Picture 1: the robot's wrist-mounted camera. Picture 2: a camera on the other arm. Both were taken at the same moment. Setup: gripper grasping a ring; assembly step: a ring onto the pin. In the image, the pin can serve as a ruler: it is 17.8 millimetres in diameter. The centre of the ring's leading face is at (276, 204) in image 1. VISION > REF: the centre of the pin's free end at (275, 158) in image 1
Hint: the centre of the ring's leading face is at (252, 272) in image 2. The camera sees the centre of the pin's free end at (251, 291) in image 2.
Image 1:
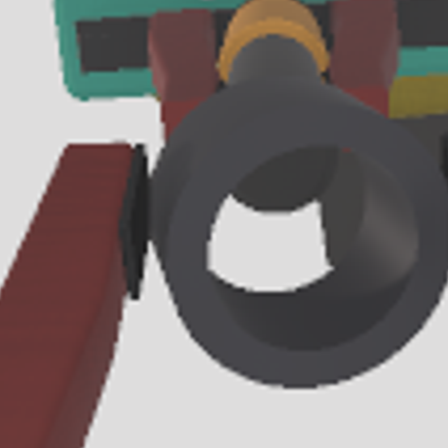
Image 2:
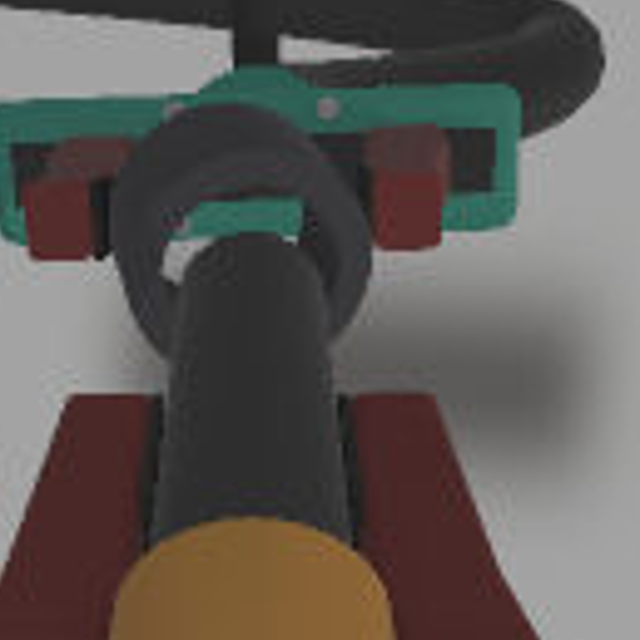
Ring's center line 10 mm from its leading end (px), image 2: (236, 242)
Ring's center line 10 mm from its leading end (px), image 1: (295, 226)

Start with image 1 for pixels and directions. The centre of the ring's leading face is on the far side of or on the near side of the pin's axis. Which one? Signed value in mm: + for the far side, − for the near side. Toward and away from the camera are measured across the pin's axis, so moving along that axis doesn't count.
3.0

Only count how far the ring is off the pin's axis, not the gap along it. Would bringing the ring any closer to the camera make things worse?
No
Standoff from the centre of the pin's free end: 11.7 mm
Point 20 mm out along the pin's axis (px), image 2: (250, 226)

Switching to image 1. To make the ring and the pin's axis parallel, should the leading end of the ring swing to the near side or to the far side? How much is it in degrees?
0.7° to the near side

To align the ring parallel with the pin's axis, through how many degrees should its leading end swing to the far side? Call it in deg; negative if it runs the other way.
-0.7
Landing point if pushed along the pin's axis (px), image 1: (276, 179)
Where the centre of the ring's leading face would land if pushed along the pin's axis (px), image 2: (252, 313)
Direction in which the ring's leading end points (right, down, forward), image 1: [-0.23, -0.27, 0.93]

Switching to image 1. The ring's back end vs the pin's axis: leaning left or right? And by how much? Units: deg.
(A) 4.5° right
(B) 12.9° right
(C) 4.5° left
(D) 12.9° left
B

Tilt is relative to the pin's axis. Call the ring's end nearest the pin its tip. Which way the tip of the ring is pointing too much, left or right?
It points too much to the left.
